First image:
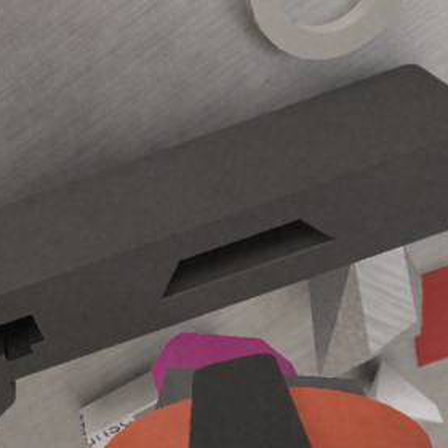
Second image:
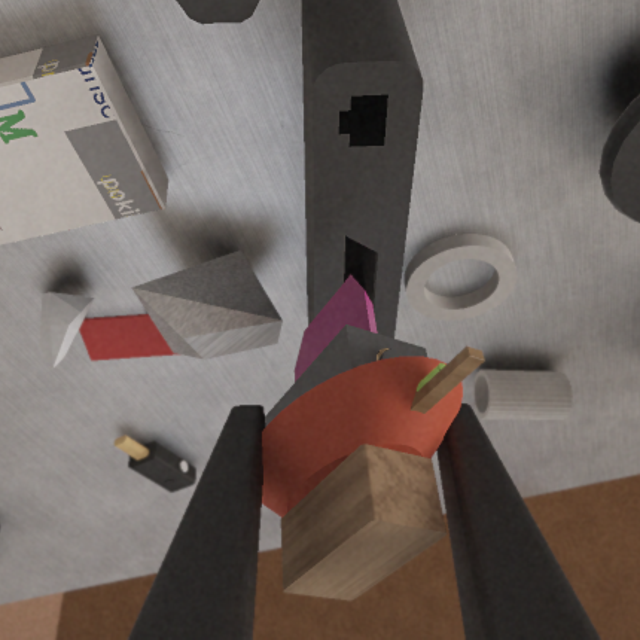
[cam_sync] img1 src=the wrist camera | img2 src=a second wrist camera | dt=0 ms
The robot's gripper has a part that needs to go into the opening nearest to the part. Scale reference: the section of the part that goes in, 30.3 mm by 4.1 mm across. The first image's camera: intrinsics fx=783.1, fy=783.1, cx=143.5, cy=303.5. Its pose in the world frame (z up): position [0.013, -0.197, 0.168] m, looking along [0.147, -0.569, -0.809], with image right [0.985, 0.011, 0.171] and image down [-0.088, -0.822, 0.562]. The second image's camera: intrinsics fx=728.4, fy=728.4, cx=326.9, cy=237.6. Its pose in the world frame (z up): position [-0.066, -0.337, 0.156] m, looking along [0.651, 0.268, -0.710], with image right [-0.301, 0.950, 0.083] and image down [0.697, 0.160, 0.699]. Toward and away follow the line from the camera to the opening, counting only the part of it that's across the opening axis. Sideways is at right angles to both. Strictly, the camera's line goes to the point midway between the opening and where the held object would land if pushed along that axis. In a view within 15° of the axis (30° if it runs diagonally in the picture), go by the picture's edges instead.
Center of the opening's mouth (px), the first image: (243, 256)
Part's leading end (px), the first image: (219, 340)
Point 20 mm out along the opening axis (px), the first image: (273, 311)
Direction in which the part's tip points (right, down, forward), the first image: [-0.17, -0.56, 0.81]
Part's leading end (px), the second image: (331, 305)
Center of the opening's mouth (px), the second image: (358, 290)
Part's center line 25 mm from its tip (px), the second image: (342, 401)
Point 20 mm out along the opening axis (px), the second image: (368, 355)
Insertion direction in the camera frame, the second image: [-0.08, -0.70, 0.71]
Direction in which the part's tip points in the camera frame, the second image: [-0.08, -0.70, 0.71]
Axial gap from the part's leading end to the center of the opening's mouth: 13.4 mm
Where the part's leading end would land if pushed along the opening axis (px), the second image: (327, 262)
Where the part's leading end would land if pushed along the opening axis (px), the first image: (203, 302)

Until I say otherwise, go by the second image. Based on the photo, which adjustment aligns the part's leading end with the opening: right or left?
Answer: Right

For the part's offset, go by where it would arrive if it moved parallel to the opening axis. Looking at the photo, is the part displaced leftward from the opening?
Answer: Yes

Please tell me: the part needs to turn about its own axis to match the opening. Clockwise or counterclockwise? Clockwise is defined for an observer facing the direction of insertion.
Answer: Counterclockwise

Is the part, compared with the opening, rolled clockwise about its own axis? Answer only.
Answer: Yes

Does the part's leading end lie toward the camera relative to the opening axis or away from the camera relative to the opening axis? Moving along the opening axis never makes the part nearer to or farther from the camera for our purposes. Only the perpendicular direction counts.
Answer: Toward

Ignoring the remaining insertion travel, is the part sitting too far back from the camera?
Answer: No.

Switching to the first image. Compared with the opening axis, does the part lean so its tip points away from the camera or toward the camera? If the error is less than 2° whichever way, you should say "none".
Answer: none
